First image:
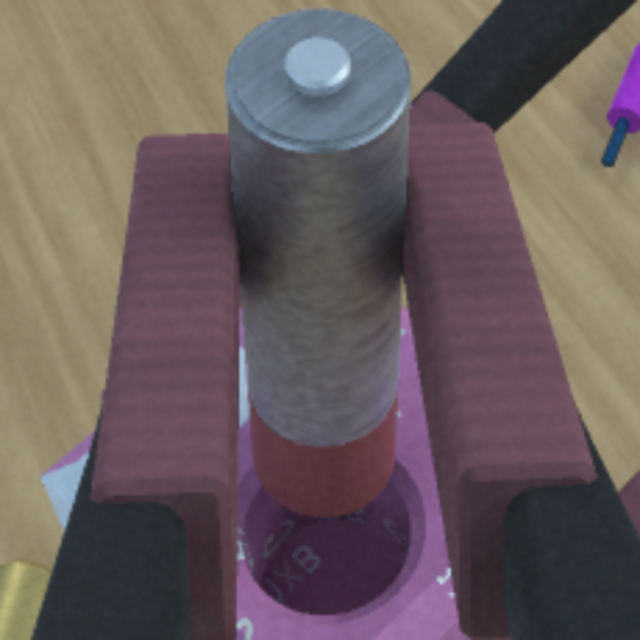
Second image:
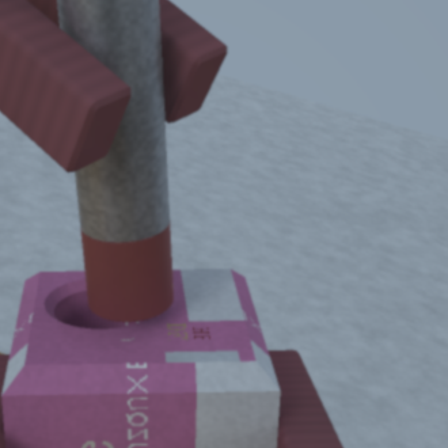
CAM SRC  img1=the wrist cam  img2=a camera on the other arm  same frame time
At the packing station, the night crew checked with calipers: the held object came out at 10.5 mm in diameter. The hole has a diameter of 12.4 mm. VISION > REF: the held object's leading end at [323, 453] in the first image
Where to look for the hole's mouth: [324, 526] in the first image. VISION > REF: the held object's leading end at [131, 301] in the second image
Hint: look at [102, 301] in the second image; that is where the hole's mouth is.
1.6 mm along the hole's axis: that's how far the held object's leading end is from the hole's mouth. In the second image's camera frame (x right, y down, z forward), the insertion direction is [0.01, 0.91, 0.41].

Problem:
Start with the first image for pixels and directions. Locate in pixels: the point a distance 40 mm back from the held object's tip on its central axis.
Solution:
[318, 117]
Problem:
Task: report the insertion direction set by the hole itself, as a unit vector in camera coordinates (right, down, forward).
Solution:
[0.11, 0.67, 0.74]
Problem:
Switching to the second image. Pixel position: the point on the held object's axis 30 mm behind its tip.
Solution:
[112, 58]
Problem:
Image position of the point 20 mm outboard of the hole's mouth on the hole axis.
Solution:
[99, 148]
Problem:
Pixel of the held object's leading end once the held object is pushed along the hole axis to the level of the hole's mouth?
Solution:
[131, 313]
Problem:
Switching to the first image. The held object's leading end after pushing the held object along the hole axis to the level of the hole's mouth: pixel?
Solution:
[325, 463]
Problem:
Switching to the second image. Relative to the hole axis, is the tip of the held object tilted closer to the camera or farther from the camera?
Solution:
Farther
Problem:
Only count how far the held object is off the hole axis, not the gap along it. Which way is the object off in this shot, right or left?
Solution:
It's off to the right.
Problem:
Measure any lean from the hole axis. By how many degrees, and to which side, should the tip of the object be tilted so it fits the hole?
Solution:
3° to the left
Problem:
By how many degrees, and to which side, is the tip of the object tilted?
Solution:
3° to the right
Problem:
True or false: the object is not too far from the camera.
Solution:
True
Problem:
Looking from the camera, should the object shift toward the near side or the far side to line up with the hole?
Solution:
Far side
